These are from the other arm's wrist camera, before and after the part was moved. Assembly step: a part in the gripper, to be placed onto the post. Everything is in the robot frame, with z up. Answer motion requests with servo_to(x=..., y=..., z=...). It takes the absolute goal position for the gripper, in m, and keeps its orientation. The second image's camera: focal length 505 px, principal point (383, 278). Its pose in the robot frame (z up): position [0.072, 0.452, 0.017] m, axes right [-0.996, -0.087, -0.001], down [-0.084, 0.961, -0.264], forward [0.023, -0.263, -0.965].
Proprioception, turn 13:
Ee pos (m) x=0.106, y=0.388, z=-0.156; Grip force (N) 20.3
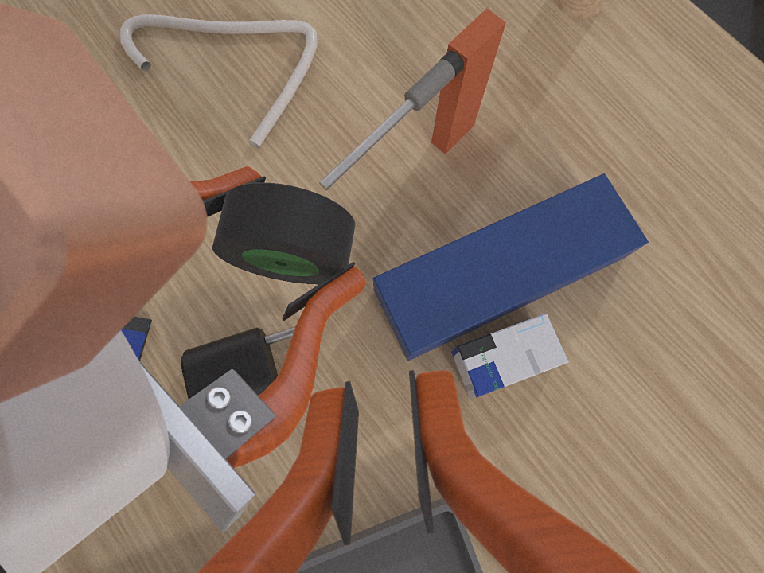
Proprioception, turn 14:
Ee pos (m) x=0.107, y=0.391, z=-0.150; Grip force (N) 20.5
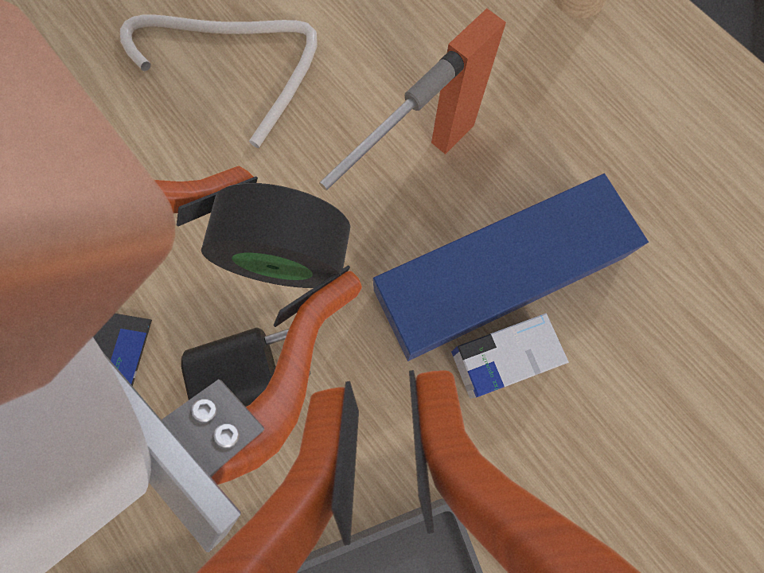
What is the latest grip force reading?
20.5 N
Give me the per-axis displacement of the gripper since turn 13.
x=0.001, y=0.003, z=0.006
